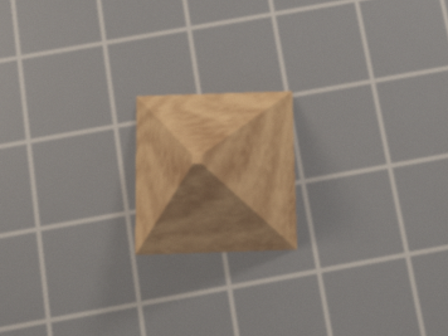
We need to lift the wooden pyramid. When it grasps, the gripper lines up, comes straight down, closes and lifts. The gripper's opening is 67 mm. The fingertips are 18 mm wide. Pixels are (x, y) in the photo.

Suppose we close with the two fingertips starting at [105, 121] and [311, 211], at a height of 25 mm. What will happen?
It slips out of the fingers as they lift.
